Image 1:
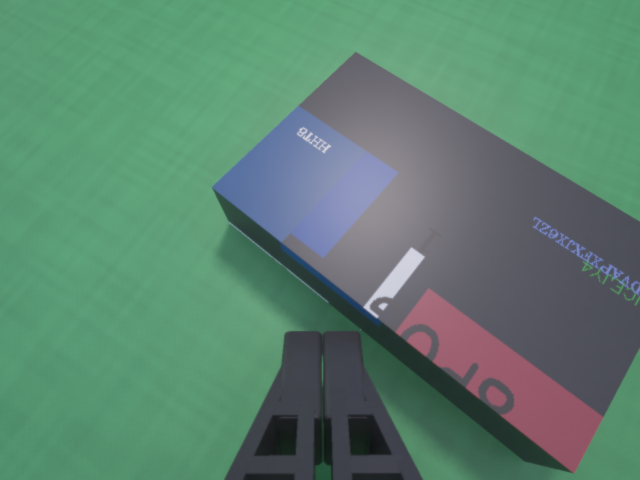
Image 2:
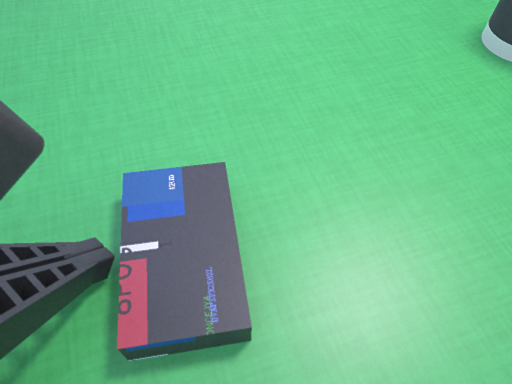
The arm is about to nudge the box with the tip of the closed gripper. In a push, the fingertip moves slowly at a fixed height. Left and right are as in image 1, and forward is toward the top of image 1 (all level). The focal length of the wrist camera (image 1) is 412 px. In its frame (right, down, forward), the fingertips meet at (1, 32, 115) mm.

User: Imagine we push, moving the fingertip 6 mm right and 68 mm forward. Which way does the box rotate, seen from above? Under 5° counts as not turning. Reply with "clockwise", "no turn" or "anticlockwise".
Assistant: clockwise

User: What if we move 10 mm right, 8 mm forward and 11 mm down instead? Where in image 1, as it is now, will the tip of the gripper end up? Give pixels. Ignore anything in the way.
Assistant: (355, 333)

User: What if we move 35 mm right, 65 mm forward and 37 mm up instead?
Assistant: (459, 74)

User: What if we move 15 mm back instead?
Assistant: (322, 412)

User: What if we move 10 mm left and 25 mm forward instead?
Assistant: (287, 268)
